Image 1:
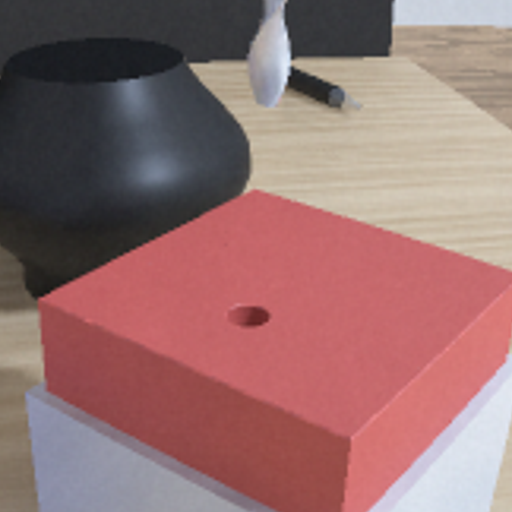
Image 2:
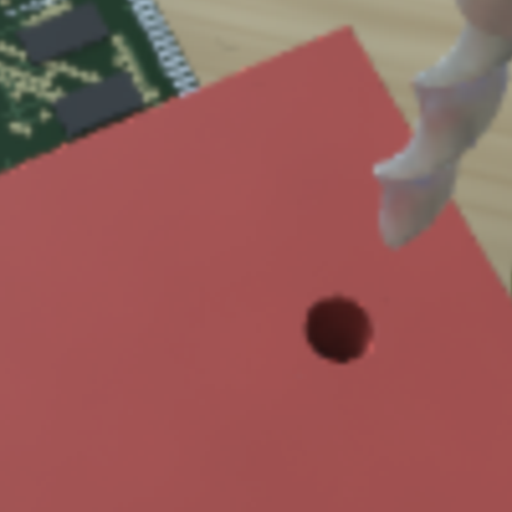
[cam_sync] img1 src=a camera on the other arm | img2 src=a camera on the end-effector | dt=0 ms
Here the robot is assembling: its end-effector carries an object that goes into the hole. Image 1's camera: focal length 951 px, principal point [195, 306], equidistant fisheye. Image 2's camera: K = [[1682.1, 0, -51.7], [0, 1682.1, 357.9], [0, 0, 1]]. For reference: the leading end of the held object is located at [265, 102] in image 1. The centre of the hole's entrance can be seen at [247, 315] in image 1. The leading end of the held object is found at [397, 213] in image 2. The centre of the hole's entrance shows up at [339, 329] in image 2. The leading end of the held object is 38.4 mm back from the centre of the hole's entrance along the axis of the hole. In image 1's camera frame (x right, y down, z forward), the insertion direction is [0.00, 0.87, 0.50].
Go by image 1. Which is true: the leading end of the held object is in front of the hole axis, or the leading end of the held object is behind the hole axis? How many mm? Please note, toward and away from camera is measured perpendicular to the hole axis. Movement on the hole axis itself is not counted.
behind, 2.9 mm
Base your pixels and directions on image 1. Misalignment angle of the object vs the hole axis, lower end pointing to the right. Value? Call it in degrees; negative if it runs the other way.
-3
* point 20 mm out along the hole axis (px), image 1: [251, 212]
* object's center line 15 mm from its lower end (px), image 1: [273, 12]
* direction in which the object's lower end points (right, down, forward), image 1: [-0.06, 0.89, 0.46]
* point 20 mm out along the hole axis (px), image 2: [381, 267]
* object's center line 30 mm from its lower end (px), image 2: [471, 61]
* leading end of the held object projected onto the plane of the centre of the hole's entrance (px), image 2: [313, 343]
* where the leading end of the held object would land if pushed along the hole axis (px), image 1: [258, 307]
